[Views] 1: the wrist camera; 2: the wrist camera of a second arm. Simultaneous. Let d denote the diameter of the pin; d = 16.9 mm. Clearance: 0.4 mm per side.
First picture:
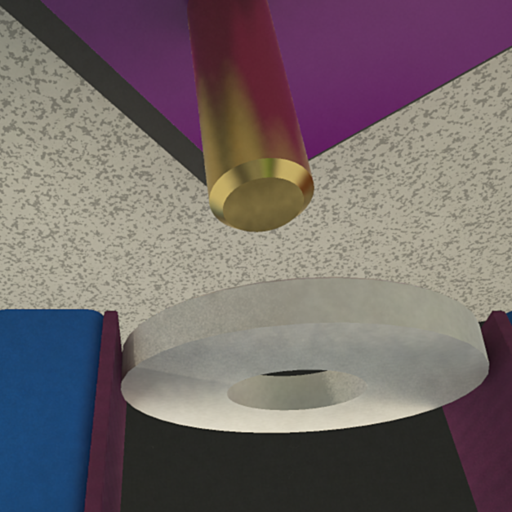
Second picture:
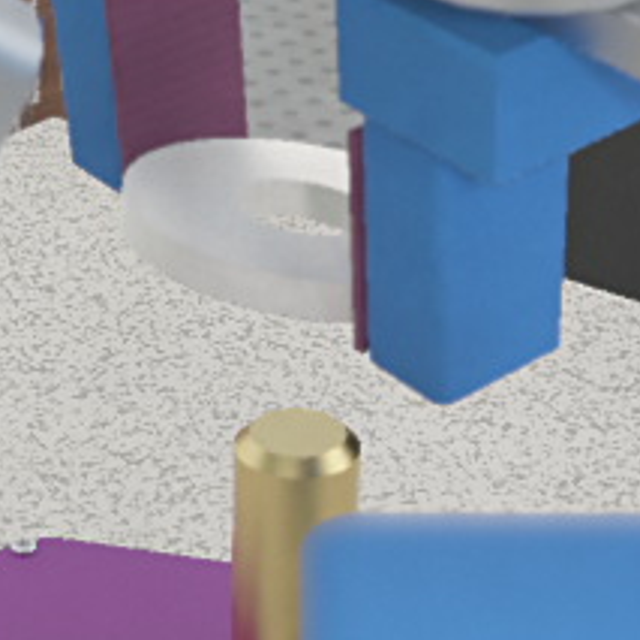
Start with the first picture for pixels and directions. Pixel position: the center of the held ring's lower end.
(292, 355)
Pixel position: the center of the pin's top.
(263, 206)
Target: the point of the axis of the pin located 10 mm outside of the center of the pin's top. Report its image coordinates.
(272, 256)
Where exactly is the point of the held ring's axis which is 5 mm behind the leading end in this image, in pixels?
(295, 391)
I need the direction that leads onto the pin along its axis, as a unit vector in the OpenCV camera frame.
[-0.05, -0.83, 0.56]
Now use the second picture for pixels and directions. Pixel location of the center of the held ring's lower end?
(297, 244)
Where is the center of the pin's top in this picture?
(297, 431)
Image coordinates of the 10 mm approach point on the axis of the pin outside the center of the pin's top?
(299, 364)
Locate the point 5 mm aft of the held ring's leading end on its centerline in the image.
(304, 207)
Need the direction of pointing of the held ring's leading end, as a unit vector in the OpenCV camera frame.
[-0.16, 0.87, 0.47]
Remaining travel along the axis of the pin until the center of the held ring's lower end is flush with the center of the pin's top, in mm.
27.2 mm
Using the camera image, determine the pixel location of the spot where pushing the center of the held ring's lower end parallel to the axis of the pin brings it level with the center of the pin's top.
(292, 434)
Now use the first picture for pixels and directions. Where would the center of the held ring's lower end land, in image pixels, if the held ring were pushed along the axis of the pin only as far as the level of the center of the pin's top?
(263, 202)
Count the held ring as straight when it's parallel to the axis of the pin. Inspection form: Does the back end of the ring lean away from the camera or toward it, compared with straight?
The back end leans 6.3° away from the camera.
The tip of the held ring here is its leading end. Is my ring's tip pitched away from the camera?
No.
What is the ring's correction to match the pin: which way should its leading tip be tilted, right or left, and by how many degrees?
Left, 4.7 degrees
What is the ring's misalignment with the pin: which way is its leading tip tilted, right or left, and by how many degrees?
Right, 4.7 degrees
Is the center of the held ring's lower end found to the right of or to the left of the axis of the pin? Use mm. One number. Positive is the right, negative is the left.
0.2
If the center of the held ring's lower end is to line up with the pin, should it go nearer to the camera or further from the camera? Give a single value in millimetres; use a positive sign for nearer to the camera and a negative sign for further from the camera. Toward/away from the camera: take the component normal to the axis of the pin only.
-0.9
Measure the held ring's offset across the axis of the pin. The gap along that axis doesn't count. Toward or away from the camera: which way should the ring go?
Away from the camera
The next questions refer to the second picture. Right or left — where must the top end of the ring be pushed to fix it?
It must be pushed to the left.
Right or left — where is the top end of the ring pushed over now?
It is pushed over to the right.
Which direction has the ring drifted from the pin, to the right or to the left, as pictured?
It has drifted to the left.
